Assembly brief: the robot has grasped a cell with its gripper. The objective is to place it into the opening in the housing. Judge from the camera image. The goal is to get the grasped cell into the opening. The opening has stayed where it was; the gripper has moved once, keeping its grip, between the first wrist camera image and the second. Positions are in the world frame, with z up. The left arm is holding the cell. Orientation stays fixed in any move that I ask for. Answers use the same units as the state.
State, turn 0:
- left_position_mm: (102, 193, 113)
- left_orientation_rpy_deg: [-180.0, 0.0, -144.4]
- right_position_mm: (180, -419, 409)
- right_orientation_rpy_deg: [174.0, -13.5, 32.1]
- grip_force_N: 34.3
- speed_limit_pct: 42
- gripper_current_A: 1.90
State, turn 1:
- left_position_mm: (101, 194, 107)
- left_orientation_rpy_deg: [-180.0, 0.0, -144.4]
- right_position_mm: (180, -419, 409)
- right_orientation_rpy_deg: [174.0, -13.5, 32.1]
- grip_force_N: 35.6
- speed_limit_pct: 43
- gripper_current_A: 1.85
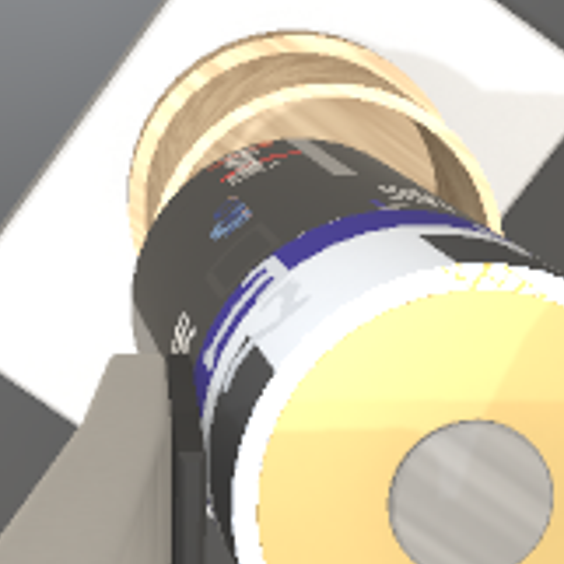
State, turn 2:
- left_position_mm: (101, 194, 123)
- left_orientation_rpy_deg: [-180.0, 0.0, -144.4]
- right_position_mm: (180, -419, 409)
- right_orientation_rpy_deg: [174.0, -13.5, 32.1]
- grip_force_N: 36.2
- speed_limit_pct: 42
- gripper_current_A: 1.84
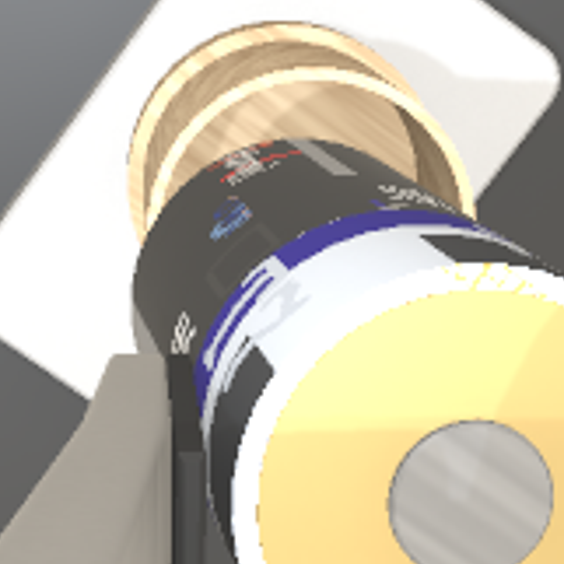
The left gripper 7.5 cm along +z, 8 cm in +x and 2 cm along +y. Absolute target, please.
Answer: (181, 214, 198)
